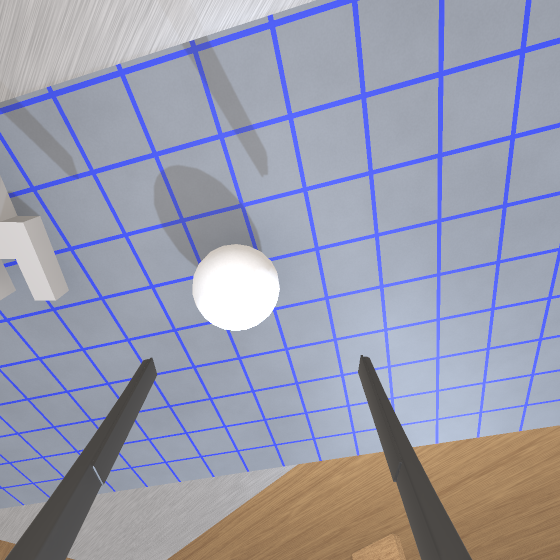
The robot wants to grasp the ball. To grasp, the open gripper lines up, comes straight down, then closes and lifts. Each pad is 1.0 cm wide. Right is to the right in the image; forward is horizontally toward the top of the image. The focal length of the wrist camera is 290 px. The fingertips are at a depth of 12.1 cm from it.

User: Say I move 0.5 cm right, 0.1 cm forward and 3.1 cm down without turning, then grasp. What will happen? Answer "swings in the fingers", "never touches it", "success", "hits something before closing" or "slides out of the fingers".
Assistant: slides out of the fingers

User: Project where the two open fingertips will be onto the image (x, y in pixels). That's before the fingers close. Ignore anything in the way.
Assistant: (188, 320) and (354, 318)

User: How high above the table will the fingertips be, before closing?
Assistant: 3.3 cm

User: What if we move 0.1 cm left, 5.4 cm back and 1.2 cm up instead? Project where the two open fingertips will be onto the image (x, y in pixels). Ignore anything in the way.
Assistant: (165, 472) and (348, 470)

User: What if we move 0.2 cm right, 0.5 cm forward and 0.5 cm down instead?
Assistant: (161, 349) and (362, 346)
